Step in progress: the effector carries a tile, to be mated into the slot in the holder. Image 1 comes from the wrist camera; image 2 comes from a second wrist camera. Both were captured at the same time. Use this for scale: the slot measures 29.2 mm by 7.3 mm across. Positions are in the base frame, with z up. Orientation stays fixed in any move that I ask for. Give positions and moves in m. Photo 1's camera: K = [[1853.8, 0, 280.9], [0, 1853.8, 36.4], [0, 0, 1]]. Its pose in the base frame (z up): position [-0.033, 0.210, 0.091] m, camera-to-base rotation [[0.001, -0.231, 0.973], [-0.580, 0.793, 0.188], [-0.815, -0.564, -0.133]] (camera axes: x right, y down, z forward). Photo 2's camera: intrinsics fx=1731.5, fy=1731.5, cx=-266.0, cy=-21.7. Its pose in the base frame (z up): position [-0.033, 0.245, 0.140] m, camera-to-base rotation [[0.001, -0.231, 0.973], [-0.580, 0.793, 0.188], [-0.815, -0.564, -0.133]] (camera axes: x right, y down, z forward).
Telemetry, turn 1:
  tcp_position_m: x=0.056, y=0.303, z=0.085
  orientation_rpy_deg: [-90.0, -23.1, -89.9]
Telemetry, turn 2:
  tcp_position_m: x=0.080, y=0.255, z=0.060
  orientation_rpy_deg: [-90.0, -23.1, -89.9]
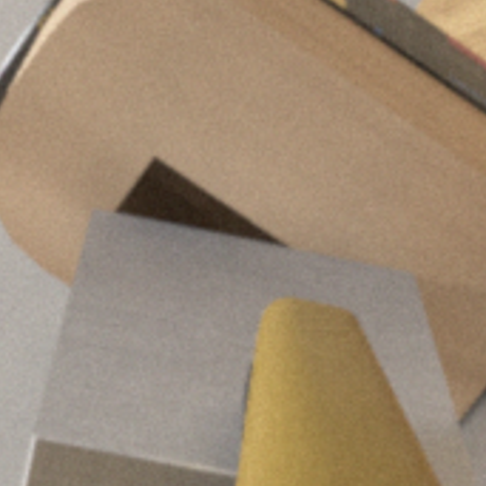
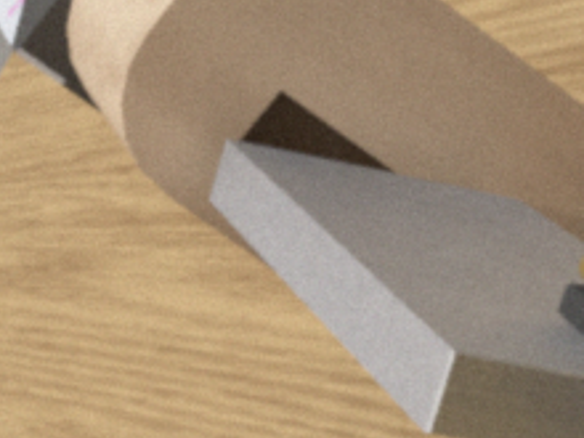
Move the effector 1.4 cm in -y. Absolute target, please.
x=0.080, y=0.241, z=0.060
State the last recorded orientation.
[-90.0, -23.1, -89.9]
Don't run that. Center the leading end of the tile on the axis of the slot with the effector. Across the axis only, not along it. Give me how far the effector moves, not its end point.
x=0.000, y=0.000, z=-0.003
